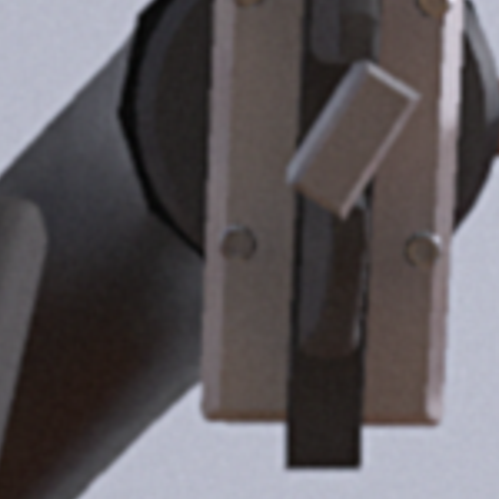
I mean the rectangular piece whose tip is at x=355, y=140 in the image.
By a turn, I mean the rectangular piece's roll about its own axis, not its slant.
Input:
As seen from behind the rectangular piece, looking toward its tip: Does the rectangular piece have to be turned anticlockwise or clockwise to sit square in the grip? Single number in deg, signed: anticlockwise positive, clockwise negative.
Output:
-30

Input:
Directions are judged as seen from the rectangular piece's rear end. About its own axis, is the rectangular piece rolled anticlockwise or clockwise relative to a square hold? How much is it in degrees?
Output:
anticlockwise, 30 degrees

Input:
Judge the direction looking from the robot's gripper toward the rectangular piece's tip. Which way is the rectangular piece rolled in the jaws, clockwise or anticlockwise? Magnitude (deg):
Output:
anticlockwise, 30 degrees

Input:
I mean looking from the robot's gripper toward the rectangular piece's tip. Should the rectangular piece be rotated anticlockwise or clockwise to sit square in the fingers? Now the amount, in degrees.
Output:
clockwise, 30 degrees
